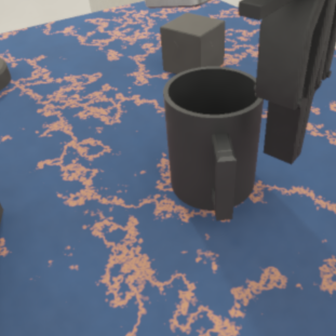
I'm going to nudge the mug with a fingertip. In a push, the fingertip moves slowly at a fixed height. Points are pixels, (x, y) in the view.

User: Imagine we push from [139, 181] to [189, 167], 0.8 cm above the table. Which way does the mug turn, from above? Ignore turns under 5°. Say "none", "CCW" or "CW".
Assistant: CW
